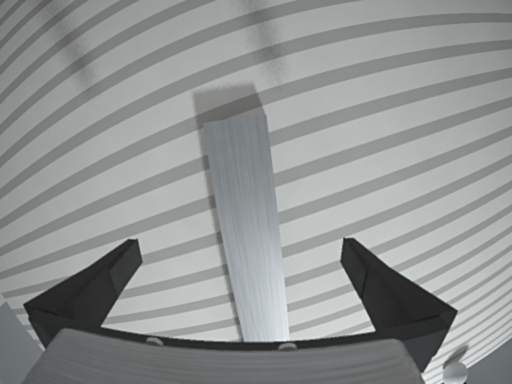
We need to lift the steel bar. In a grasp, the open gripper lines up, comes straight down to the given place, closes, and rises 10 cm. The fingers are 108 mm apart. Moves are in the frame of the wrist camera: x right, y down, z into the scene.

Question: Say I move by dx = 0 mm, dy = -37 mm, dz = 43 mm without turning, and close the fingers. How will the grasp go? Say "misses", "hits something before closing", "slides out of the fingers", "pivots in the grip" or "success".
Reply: pivots in the grip
